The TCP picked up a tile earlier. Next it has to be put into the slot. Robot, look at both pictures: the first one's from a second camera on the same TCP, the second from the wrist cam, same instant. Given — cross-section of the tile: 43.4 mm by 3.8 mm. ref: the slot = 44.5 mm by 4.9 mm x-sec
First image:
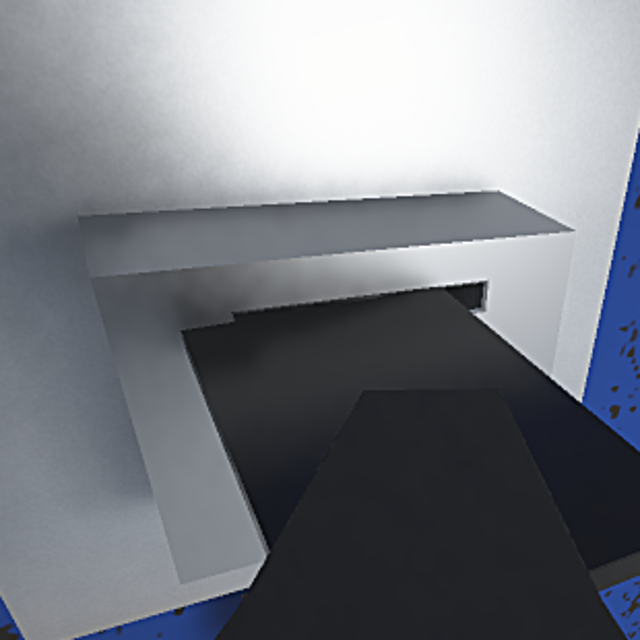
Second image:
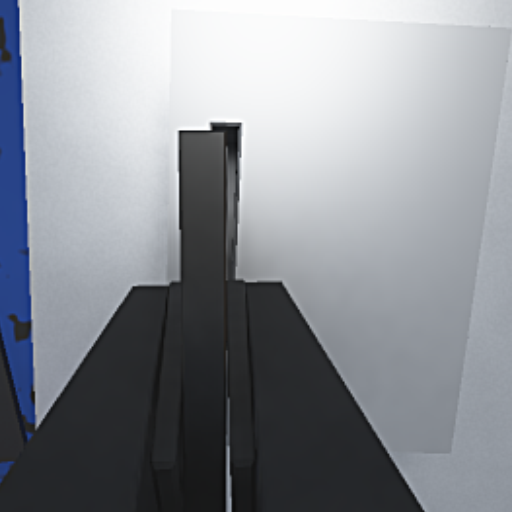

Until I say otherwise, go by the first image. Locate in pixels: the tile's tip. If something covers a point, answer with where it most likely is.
[322, 317]
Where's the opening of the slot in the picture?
[370, 312]
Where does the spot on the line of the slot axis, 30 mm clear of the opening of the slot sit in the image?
[448, 396]
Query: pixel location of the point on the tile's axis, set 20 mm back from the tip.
[365, 372]
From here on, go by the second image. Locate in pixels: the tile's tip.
[218, 293]
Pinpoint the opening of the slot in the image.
[220, 249]
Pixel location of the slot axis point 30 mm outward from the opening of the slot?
[218, 262]
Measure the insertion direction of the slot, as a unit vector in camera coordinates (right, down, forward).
[-0.01, -0.25, 0.97]
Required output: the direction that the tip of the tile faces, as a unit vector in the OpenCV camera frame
[-0.01, -0.25, 0.97]
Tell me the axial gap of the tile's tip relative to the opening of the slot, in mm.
0.1 mm
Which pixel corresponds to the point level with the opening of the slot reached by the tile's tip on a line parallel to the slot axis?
[218, 293]
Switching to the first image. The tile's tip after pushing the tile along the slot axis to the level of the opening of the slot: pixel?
[321, 317]
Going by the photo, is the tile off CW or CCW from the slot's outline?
It's off 2.2° CCW.
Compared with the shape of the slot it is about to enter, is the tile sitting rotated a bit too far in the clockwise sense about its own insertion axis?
No
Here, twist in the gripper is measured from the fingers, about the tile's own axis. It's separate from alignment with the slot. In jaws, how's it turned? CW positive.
+2.2°
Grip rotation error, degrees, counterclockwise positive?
-2.2°
